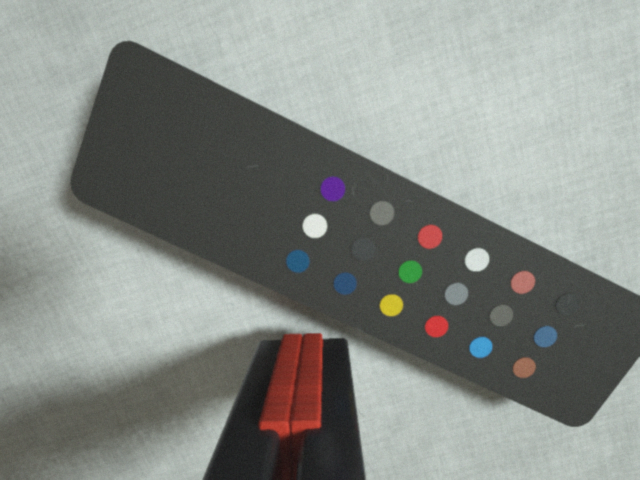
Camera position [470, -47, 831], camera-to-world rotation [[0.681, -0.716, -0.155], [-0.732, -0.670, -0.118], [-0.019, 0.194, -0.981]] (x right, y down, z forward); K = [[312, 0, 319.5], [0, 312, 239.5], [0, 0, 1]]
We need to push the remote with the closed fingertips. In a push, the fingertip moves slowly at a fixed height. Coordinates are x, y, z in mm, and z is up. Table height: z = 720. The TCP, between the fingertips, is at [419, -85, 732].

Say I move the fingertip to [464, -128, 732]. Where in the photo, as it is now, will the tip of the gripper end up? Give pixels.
[486, 353]

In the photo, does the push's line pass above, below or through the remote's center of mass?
Below it

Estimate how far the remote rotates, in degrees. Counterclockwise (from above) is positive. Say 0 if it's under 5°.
12

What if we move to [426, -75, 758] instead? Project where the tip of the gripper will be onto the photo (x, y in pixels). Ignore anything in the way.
[290, 377]

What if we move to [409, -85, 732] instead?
[286, 379]

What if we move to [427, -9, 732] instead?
[145, 195]
